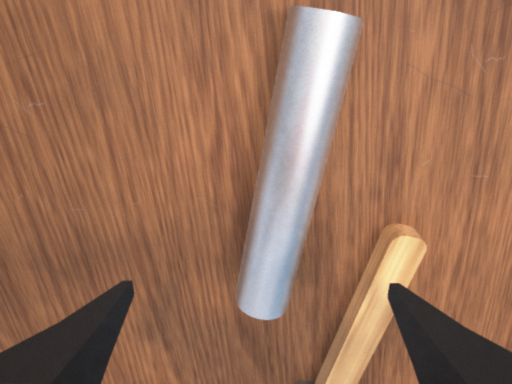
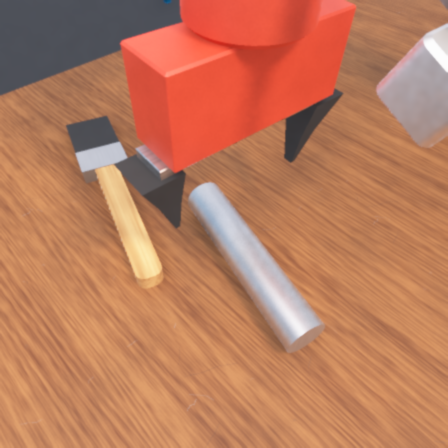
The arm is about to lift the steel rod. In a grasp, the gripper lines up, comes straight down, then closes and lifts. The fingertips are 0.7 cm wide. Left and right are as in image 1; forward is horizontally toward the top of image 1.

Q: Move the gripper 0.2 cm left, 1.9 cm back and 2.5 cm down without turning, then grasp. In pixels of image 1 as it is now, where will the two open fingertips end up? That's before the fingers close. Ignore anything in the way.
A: [153, 284] and [360, 286]

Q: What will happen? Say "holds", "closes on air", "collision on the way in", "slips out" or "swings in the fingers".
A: slips out

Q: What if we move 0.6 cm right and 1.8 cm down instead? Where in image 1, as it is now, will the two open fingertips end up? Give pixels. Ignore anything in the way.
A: [161, 259] and [387, 261]

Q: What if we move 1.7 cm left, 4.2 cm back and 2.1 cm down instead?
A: [125, 329] and [325, 331]

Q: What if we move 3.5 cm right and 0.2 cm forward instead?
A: [226, 283] and [485, 286]

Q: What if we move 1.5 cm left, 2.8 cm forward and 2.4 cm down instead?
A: [106, 193] and [341, 194]

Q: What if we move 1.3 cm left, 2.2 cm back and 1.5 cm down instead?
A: [122, 305] and [339, 308]
